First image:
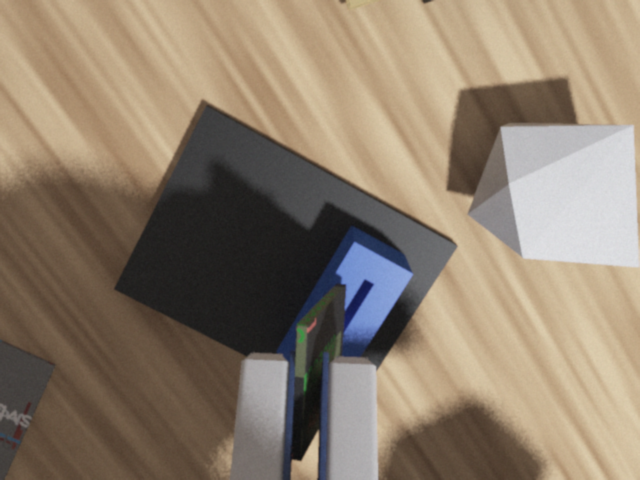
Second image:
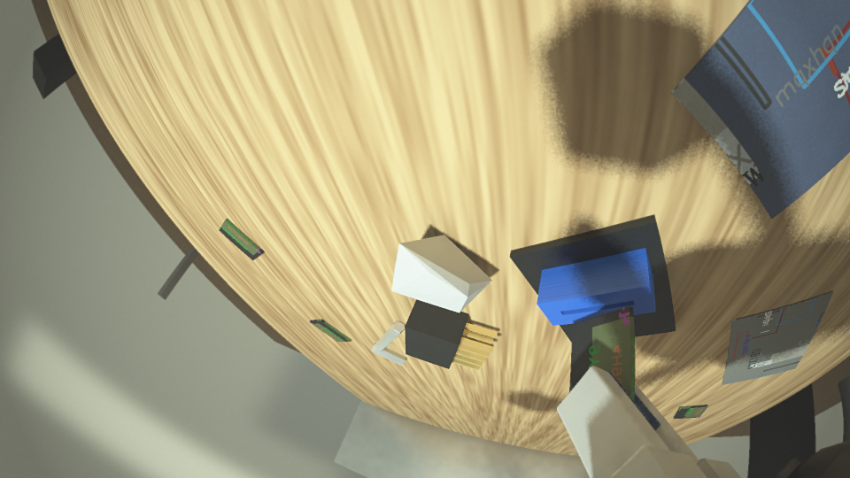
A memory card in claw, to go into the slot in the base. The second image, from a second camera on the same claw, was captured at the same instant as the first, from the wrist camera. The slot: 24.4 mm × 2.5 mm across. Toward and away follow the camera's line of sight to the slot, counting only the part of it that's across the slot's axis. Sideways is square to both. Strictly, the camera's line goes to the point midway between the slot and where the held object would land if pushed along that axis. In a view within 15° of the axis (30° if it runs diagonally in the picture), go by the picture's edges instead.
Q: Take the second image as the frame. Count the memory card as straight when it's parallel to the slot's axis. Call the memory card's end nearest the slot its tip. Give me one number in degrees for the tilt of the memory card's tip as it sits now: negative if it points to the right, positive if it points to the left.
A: +5°
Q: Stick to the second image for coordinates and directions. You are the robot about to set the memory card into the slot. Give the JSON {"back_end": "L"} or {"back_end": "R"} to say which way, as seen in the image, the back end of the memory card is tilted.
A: {"back_end": "R"}
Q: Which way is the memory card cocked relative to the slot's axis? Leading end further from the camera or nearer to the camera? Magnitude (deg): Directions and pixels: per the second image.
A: 15° nearer
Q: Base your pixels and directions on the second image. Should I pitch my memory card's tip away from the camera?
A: Yes.
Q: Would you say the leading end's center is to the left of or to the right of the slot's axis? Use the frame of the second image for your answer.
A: Right
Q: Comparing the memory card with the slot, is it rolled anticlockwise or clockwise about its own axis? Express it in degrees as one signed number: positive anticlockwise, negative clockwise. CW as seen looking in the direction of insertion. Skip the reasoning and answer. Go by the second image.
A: 27
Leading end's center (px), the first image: (338, 337)
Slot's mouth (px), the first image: (341, 326)
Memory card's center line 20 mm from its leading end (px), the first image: (316, 369)
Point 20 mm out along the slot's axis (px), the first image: (344, 370)
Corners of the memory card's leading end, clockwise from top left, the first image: (337, 283), (346, 284), (339, 391), (330, 389)
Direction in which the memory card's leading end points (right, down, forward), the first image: [0.24, -0.14, 0.96]
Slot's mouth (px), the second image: (596, 308)
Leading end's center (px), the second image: (600, 316)
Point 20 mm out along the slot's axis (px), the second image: (591, 368)
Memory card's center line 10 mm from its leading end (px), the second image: (600, 348)
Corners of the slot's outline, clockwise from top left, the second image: (560, 311), (633, 300), (634, 304), (562, 315)
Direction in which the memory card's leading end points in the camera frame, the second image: [0.16, -0.88, 0.46]
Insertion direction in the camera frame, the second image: [0.34, -0.73, 0.59]
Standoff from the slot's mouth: 3.0 mm
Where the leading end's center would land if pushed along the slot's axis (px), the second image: (601, 307)
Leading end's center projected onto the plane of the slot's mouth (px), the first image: (338, 331)
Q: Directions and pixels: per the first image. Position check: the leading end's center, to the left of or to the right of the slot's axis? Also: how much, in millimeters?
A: 0.8 mm left
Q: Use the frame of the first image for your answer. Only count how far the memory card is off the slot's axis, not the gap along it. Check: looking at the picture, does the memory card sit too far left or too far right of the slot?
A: Too far left
